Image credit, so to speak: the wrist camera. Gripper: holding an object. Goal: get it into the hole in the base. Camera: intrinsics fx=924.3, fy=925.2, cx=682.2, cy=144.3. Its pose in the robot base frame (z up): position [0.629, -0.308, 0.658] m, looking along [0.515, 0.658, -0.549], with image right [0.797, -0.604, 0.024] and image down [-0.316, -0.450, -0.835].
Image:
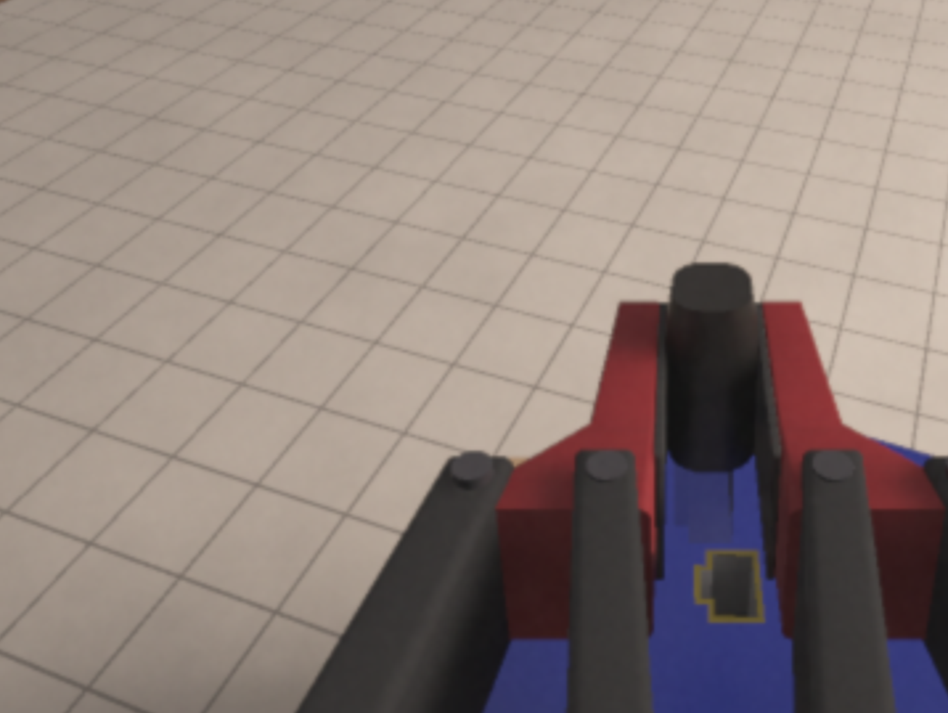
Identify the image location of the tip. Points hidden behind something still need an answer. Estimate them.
(709, 515)

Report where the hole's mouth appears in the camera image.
(734, 584)

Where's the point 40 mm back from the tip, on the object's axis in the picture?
(711, 301)

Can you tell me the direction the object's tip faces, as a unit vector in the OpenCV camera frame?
[0.00, 0.91, 0.41]

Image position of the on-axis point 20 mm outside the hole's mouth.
(740, 499)

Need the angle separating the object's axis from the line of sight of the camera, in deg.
44°

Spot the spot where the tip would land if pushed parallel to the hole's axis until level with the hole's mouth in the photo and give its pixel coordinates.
(704, 602)

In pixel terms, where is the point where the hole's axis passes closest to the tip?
(740, 498)

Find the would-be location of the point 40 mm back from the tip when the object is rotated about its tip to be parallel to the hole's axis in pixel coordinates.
(719, 306)

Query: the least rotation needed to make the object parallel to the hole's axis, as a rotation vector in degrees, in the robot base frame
[2, 0, 0]

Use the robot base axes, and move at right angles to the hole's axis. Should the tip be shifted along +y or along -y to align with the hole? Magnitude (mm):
-y, 0.4 mm

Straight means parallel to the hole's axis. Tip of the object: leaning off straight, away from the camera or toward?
Toward

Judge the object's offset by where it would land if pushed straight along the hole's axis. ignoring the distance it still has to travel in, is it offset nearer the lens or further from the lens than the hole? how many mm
nearer the lens, 3.9 mm

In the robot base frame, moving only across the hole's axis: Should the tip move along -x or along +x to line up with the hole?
+x

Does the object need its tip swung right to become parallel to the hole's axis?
No

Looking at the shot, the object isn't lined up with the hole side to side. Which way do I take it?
Right
